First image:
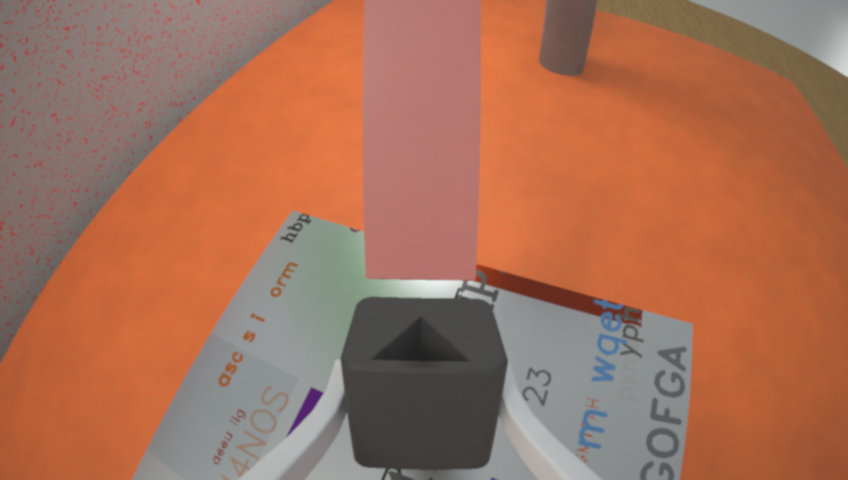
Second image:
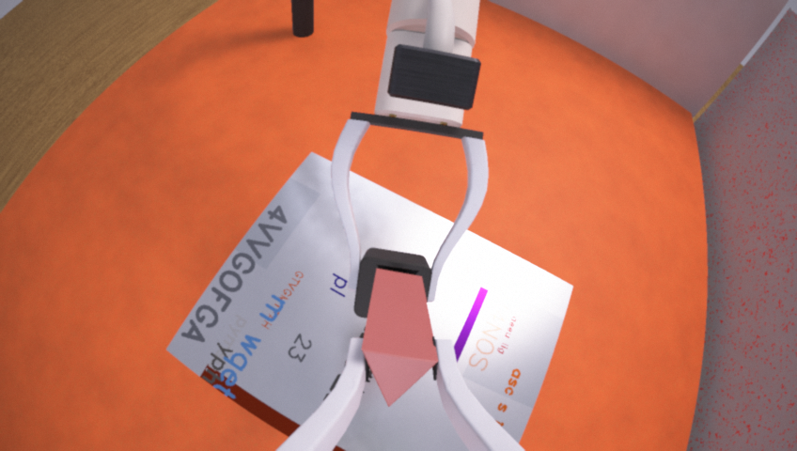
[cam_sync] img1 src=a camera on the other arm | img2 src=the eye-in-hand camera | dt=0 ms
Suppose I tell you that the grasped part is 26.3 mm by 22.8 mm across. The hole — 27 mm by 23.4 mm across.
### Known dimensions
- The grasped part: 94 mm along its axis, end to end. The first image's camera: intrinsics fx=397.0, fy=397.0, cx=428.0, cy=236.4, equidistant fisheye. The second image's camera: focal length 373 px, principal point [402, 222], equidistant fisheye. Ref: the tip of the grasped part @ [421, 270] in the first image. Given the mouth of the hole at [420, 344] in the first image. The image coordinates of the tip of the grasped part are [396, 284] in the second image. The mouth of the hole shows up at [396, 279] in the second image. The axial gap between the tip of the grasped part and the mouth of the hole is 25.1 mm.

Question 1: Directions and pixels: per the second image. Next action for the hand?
Tilt the grasped part's back end 6.1° up in the image, pivoting on its leading end. Twist it 2.1° counterclockwise, as seen from its back end. Shift the grasped part 0.6 mm left and 2.8 mm down in the image. Then slide it straight in.
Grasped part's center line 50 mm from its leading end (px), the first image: [423, 70]
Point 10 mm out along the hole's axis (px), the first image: [421, 315]
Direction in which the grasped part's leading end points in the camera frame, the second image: [-0.01, -0.17, 0.98]
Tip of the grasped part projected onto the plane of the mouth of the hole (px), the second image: [396, 275]
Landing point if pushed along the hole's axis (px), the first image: [420, 349]
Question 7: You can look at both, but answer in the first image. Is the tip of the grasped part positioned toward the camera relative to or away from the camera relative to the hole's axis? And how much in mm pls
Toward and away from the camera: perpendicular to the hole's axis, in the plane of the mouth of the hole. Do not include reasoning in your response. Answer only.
Toward, 2.8 mm
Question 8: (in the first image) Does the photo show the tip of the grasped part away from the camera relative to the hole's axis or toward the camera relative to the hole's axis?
Toward
